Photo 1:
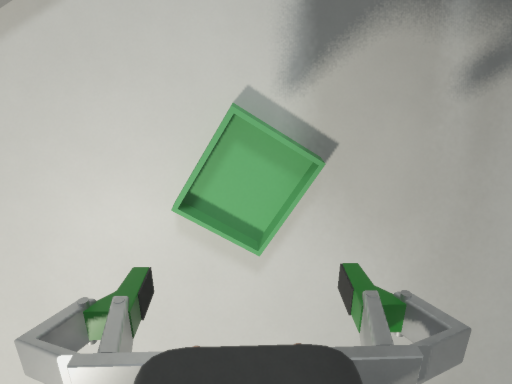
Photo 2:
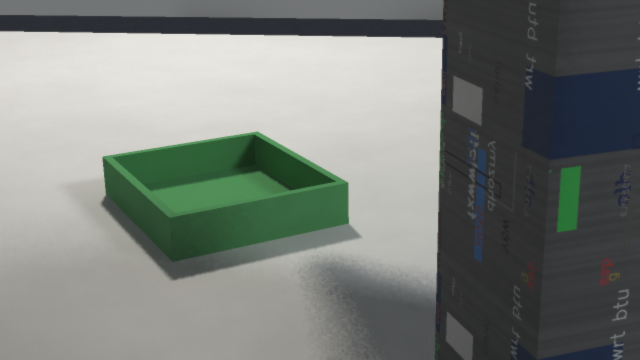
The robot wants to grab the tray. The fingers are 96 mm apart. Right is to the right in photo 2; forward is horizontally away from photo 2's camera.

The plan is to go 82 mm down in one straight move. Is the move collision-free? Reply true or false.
true
